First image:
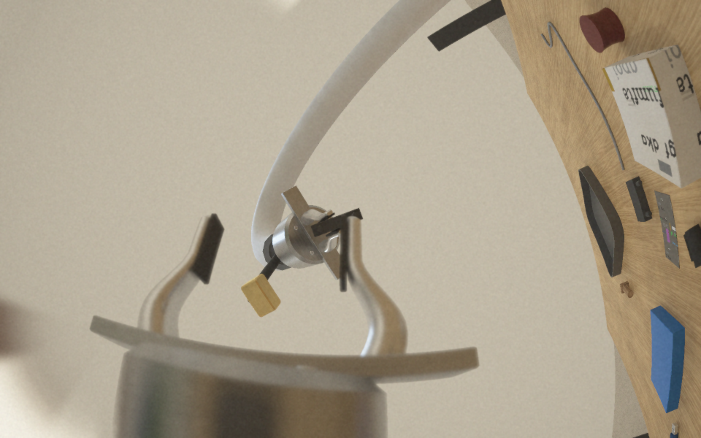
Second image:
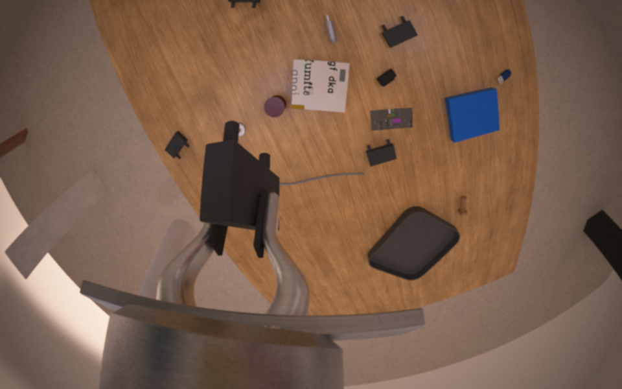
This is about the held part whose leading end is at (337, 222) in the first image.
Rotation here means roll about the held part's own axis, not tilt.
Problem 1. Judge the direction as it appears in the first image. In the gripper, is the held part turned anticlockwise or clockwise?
Clockwise
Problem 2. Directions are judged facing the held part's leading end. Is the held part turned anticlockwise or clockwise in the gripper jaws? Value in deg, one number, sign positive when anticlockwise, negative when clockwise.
-12
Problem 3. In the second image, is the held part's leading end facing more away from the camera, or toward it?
Away
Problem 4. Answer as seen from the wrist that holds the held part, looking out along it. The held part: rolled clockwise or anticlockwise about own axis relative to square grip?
Anticlockwise
